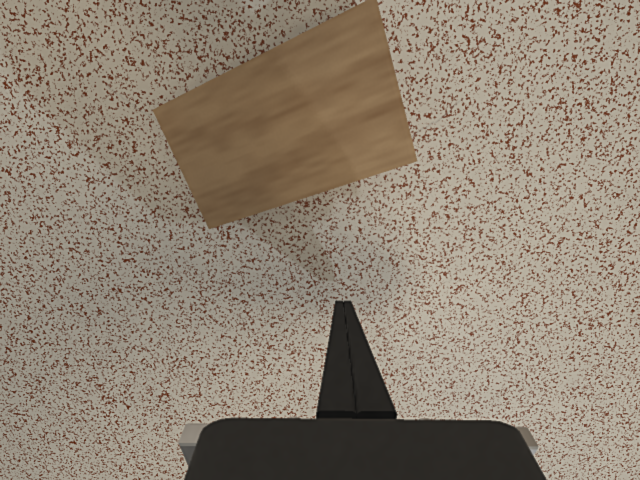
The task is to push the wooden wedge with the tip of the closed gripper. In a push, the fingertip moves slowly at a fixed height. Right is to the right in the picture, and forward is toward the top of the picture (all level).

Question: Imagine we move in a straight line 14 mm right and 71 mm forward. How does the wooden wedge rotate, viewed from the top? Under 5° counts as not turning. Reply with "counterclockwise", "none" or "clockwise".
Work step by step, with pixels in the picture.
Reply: The push goes from [342, 305] to [380, 151].
In the picture, it goes mostly up.
The center of mass is at [306, 124].
The push's line passes right of the center of mass.
Pushing up, right of the center of mass, turns it counterclockwise.
Answer: counterclockwise
